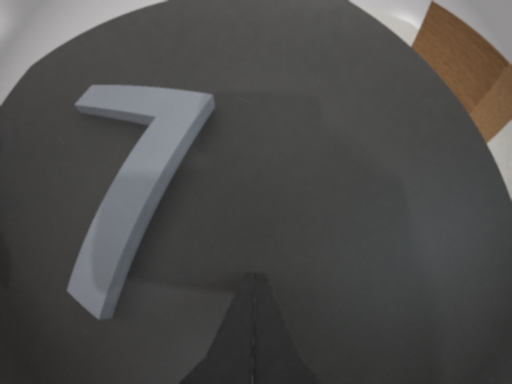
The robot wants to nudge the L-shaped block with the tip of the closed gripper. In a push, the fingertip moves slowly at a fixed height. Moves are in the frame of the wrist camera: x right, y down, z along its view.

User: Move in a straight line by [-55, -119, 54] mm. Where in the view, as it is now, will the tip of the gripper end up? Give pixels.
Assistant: [182, 79]

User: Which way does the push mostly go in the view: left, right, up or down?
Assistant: up

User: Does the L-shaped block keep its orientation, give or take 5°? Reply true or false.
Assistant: false
